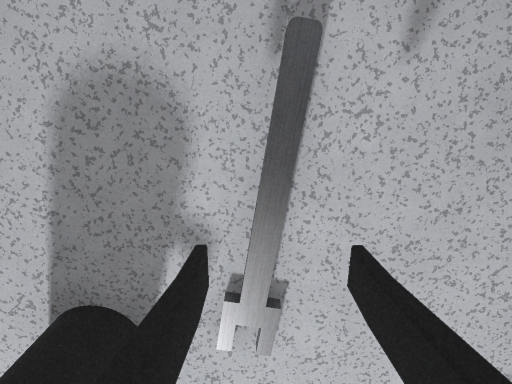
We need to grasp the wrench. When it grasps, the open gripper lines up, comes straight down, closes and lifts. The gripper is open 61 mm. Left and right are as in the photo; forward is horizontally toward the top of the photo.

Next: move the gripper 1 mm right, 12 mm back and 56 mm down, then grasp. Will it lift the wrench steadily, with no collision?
Yes.
